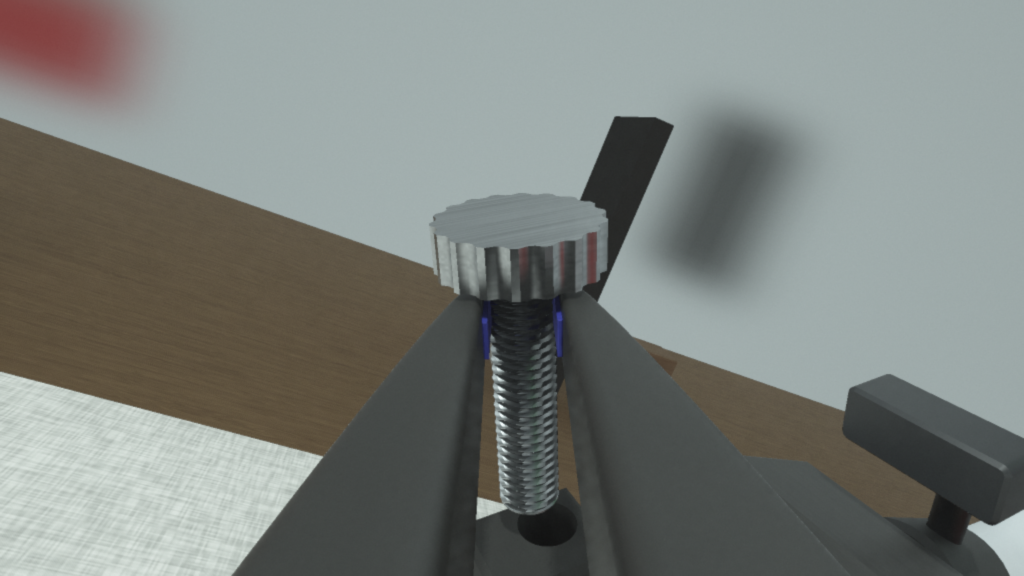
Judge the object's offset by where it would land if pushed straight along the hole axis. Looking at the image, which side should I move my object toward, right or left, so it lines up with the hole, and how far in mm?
Right, 5 mm
